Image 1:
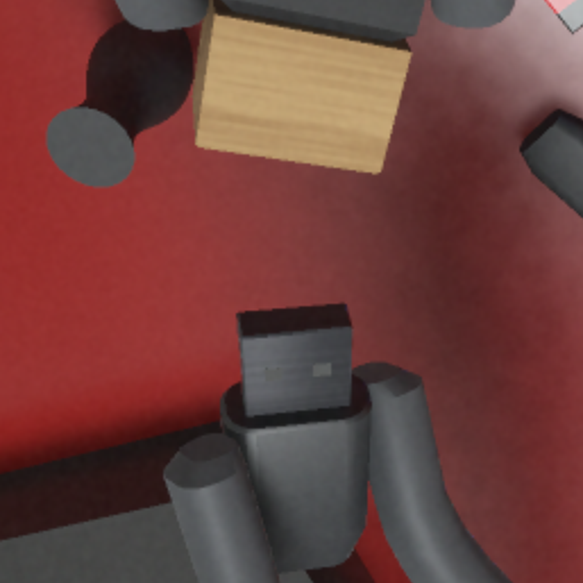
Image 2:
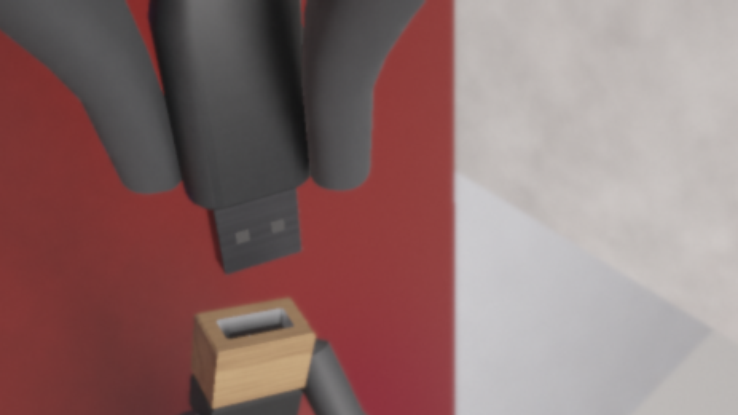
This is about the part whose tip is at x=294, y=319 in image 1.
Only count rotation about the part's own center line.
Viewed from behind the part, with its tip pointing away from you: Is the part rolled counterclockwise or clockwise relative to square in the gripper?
counterclockwise

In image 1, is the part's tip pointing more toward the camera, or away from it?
toward

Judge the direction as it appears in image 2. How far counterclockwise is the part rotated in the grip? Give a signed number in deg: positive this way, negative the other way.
25.2

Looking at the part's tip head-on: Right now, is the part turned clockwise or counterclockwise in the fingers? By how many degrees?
25.2° clockwise
